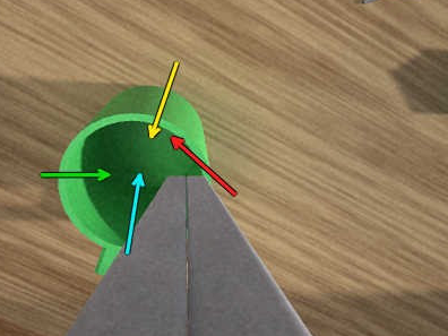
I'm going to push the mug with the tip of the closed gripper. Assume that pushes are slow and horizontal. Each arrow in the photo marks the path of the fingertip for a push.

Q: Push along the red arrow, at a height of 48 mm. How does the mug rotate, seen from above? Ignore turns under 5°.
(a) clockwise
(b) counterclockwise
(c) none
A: b
